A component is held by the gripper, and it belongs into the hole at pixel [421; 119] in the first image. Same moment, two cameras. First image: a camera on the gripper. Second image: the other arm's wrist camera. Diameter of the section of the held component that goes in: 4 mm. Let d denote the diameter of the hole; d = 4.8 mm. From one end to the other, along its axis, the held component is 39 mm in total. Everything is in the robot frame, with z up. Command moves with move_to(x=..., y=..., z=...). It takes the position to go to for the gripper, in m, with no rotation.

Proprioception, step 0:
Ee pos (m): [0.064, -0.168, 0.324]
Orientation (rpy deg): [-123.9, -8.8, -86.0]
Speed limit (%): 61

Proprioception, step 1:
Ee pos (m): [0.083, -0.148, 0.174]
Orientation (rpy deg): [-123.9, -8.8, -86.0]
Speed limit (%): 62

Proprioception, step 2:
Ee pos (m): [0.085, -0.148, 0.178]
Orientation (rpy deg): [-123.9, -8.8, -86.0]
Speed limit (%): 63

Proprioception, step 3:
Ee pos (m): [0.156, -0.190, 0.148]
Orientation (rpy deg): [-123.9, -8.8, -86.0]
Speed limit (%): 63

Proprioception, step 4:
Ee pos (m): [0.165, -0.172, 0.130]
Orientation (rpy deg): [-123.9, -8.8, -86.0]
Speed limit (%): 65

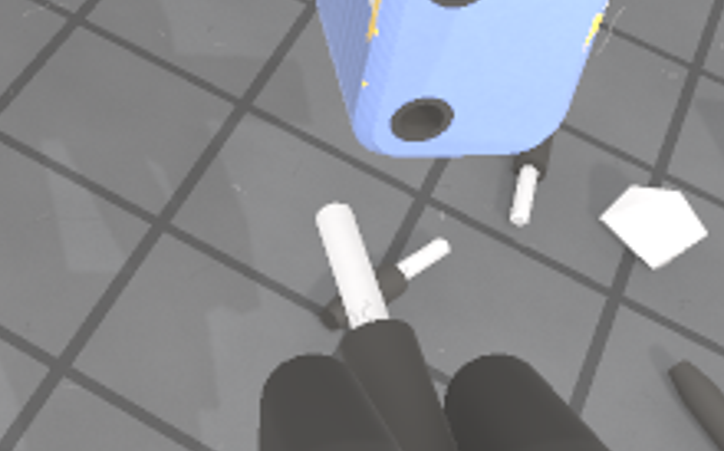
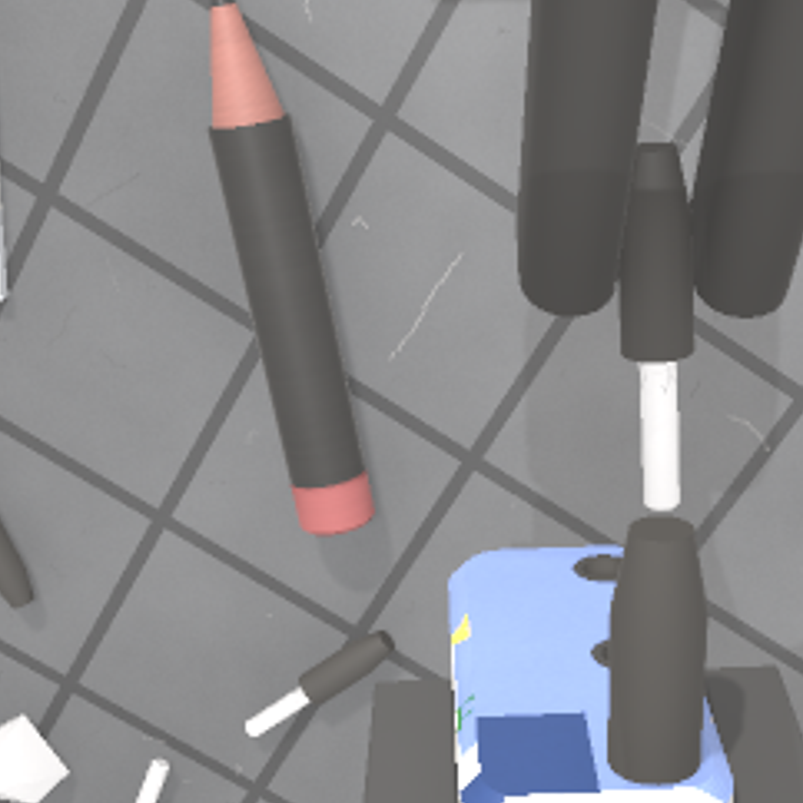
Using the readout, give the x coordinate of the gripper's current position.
0.165
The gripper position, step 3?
[0.156, -0.190, 0.148]
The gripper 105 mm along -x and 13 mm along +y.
move_to(x=0.060, y=-0.159, z=0.130)
